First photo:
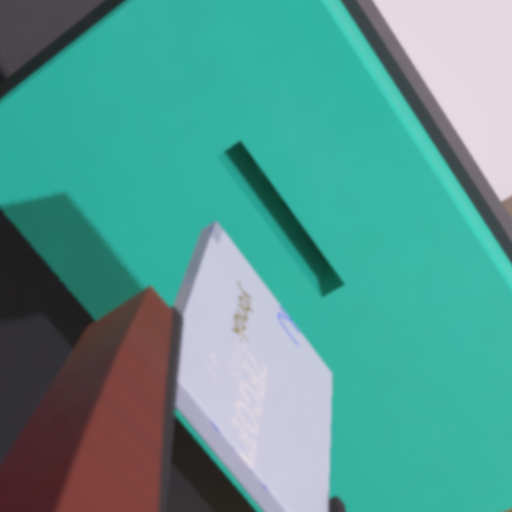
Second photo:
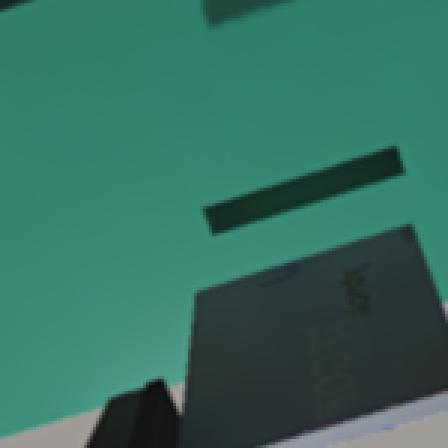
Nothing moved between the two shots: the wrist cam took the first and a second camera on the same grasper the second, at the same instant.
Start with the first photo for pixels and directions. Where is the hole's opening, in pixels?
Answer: (282, 221)

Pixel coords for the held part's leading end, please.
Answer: (268, 303)

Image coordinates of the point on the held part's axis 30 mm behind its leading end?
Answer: (242, 455)

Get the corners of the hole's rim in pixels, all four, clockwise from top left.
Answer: (216, 156), (240, 140), (345, 284), (321, 298)

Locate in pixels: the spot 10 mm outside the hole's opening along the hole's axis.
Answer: (277, 250)

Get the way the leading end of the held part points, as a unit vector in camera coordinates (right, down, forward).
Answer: [0.13, -0.44, 0.89]

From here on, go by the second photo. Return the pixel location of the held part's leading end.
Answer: (305, 265)

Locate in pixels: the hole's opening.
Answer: (303, 191)

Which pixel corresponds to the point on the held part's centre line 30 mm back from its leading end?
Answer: (324, 423)

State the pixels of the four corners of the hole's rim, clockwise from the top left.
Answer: (201, 208), (397, 145), (406, 174), (212, 236)

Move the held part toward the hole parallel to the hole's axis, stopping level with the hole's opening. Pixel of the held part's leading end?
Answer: (297, 188)

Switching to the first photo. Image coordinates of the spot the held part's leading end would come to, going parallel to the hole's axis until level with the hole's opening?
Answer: (281, 227)

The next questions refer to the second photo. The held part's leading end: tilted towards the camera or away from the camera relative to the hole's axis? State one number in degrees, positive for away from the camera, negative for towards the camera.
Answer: 0

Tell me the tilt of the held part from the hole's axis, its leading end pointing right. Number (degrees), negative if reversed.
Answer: 0

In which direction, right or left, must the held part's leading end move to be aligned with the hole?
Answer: right

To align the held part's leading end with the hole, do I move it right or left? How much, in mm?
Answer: right, 0.7 mm
